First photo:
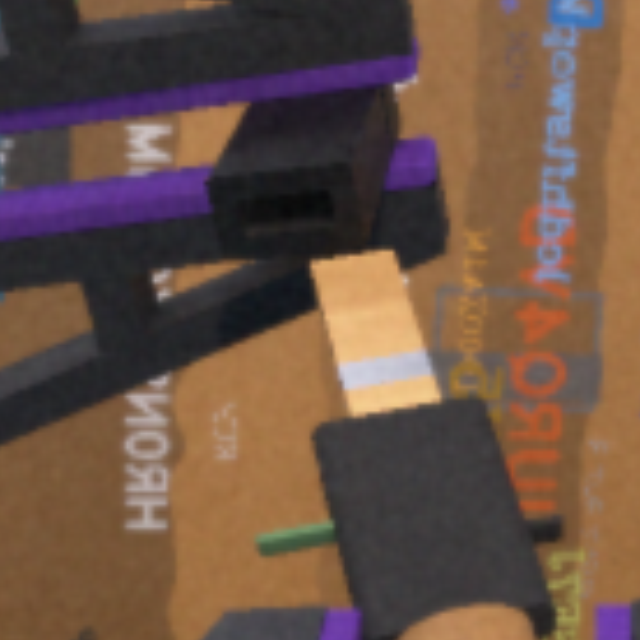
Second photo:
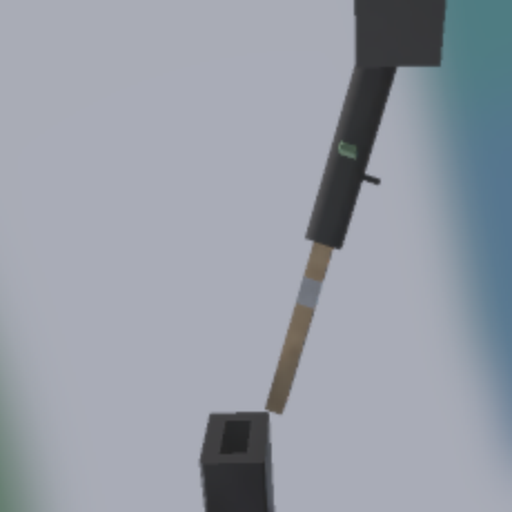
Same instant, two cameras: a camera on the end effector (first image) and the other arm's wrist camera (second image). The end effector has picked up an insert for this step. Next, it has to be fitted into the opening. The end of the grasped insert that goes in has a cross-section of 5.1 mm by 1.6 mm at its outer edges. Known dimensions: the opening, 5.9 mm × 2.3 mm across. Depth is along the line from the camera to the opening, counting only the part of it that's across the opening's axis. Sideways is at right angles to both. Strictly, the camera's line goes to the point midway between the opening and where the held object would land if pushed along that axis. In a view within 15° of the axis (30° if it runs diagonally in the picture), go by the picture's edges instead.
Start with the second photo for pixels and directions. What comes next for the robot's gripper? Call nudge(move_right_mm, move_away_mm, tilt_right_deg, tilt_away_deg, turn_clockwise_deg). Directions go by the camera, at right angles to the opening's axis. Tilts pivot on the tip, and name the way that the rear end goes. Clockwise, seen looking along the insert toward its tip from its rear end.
nudge(-3.7, -3.3, -19, -13, -5)
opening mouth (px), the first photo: (286, 213)
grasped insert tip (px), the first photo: (352, 265)
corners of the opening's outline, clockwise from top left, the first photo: (235, 200), (329, 189), (336, 226), (244, 236)
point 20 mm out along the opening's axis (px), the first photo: (227, 353)
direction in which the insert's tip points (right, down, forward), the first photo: [-0.27, -0.74, 0.62]
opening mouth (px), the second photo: (235, 436)
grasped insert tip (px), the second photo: (275, 406)
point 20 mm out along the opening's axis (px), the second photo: (216, 200)
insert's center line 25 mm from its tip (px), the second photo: (362, 114)
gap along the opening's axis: 1.0 mm
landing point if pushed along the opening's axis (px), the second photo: (276, 416)
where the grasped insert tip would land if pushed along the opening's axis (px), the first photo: (354, 259)
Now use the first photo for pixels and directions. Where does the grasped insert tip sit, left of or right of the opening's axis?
right
